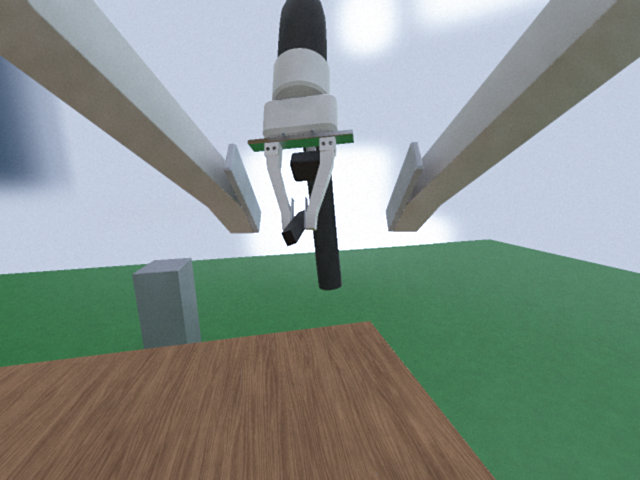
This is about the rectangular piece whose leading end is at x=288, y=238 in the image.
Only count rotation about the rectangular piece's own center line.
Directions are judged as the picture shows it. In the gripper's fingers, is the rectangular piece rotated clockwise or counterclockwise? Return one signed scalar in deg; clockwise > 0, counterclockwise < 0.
-17.2

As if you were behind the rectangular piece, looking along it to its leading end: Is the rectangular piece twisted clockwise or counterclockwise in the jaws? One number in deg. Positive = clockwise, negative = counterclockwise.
17.2
